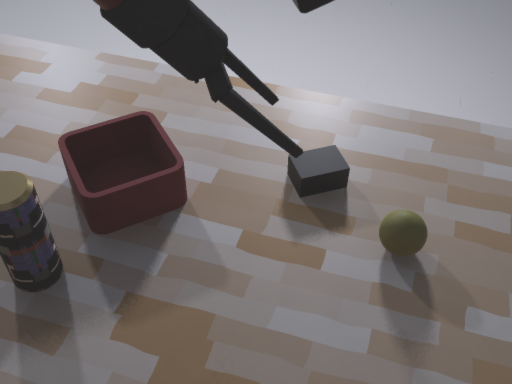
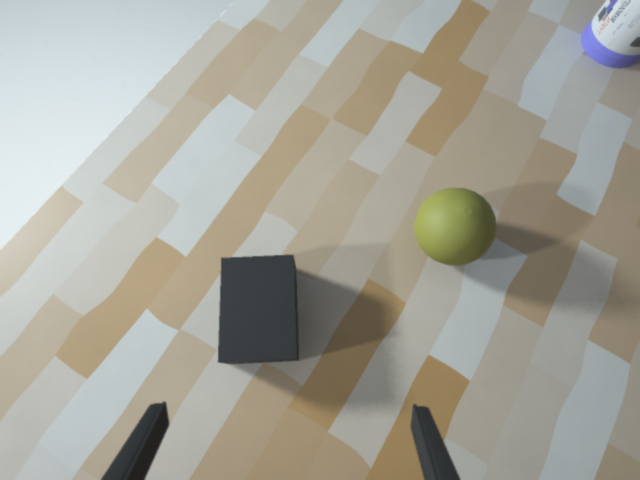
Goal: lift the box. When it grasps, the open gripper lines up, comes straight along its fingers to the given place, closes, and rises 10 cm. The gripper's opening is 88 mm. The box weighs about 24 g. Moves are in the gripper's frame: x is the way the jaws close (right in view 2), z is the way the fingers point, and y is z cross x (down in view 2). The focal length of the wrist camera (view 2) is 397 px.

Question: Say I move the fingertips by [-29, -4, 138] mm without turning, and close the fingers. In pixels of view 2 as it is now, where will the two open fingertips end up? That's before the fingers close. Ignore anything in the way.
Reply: [198, 253] and [327, 254]

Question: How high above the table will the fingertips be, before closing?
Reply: 16 mm

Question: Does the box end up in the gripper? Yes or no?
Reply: Yes

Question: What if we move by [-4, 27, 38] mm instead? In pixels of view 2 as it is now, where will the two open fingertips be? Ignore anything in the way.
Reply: [194, 397] and [379, 399]
